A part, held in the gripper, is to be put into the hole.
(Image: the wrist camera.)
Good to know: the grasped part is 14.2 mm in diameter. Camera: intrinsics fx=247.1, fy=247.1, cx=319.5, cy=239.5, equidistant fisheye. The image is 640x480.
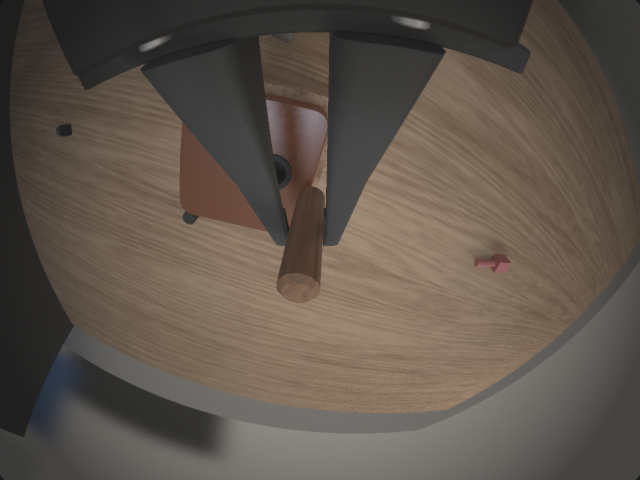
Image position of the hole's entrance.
(271, 173)

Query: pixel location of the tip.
(311, 197)

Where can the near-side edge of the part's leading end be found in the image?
(314, 188)

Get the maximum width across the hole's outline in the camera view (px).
28 px

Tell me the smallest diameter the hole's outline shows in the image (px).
26 px

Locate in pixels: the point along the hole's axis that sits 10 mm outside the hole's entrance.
(268, 180)

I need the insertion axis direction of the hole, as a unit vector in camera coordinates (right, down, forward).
[0.00, -0.58, 0.81]

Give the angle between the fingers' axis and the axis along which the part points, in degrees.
66.2°

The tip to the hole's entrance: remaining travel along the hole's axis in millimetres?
3.4 mm

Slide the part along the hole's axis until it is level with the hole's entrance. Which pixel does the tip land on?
(311, 194)

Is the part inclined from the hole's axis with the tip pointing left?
No

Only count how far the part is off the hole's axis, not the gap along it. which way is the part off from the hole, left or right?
right

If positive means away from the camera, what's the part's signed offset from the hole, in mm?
+5.9 mm

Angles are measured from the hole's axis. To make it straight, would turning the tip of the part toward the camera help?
No

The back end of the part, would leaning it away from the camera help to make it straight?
No
